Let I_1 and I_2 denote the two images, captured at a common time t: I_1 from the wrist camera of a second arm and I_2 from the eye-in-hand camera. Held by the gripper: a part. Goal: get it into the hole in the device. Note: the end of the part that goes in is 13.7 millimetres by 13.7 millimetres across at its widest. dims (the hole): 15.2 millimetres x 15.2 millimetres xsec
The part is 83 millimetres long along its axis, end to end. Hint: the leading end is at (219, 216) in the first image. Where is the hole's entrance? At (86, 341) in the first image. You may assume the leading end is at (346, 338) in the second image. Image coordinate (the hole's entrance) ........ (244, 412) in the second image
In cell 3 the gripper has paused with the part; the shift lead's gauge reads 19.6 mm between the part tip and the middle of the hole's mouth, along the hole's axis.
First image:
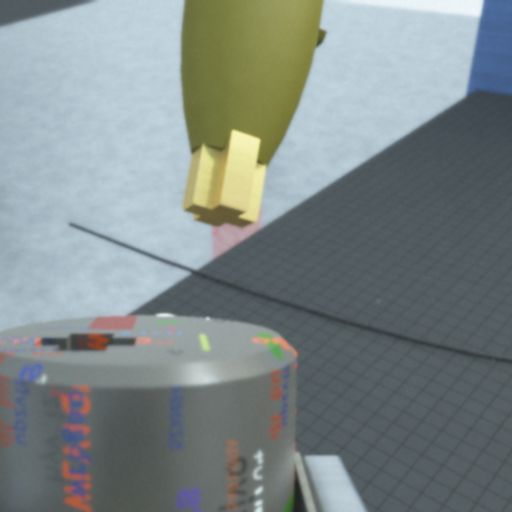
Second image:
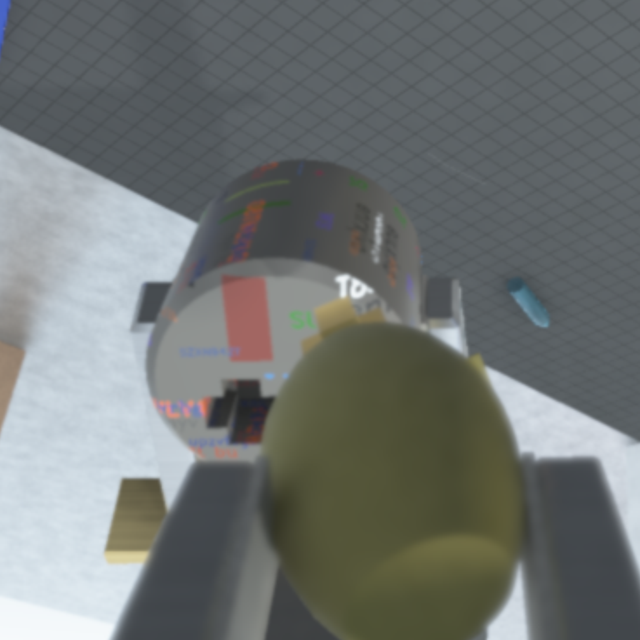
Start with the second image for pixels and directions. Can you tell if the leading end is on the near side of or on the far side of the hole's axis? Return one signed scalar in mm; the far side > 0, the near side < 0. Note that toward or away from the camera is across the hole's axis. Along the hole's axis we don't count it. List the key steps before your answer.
The second image: leading end at (346, 338), hole at (244, 412)
The first image: leading end at (219, 216), hole at (86, 341)
Let g be the gap along the axis, d the offset away from the second image's camera, and s the offset to the right in the second image
s ≈ 14.9 mm
In the second image it looks -14.8 mm out along the axis: 0.62 g + 0.78 d - 0.04 s = -14.8
In the first image it looks 23.8 mm out along the axis: 0.98 g - 0.16 d - 0.06 s = 23.8
Solving: g = 19.7 mm, d = -33.8 mm
Answer: -33.8
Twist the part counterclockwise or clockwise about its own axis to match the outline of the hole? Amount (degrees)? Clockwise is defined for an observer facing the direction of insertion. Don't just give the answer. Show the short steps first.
Across its leading end, its midline runs from (309, 355) to (384, 322)
Matched to the hole, that would run from (306, 342) to (386, 335)
So it's rolled about 19° counterclockwise
Answer: Clockwise, 19 degrees
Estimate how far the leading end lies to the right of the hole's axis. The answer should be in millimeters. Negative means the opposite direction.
+14.9
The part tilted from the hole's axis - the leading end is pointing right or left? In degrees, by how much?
Left, 6 degrees
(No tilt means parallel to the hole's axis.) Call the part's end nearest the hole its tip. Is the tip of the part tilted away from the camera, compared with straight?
Yes
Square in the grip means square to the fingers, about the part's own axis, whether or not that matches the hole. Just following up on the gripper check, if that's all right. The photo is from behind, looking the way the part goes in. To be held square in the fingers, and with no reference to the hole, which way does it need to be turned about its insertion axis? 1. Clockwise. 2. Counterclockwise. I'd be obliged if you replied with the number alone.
1
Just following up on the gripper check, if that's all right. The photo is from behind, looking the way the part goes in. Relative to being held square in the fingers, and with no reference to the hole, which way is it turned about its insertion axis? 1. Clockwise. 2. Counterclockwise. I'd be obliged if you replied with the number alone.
2
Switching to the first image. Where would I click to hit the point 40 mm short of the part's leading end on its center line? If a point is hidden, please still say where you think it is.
(249, 34)
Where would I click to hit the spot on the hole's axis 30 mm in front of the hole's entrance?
(84, 144)
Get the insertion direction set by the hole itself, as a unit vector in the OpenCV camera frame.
[0.00, 1.00, 0.10]
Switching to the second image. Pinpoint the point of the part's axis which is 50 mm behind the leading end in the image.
(383, 455)
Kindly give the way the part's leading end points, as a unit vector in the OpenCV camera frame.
[-0.17, -0.12, 0.98]
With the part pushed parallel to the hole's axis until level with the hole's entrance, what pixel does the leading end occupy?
(355, 277)
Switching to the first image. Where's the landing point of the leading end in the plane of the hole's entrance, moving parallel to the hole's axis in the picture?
(218, 315)
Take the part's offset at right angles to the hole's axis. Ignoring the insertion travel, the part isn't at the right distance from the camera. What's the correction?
Bring it closer to the camera.
